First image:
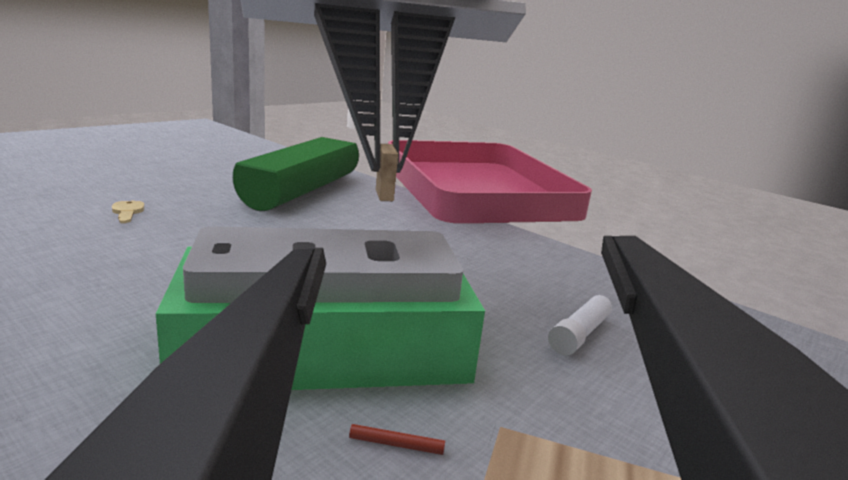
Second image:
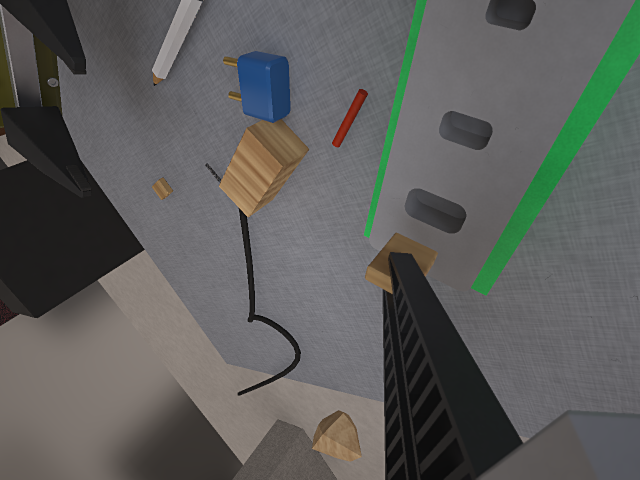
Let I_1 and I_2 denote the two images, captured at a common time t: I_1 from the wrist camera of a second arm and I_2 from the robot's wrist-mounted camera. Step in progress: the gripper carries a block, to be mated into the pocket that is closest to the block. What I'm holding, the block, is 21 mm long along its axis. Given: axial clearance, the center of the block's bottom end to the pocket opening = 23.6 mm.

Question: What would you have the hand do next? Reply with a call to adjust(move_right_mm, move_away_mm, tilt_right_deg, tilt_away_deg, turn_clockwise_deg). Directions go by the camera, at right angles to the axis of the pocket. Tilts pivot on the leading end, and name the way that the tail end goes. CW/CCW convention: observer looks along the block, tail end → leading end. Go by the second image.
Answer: adjust(-2.0, 0.7, 0, 0, 0)
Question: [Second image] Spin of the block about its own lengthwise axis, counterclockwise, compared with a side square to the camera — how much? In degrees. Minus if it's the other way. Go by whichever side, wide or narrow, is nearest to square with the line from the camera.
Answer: 12
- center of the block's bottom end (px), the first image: (384, 196)
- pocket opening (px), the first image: (381, 250)
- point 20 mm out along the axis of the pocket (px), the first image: (385, 206)
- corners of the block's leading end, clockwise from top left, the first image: (376, 190), (388, 191), (392, 201), (380, 201)
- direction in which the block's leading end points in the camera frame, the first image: [-0.10, 0.92, 0.37]
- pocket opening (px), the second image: (434, 211)
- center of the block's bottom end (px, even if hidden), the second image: (414, 247)
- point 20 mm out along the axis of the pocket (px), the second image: (413, 239)
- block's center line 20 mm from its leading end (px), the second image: (388, 284)
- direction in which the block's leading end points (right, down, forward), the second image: [0.56, -0.53, 0.64]
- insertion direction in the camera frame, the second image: [0.56, -0.53, 0.64]
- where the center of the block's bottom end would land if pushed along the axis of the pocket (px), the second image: (439, 212)
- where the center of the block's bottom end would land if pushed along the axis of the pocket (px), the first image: (380, 248)
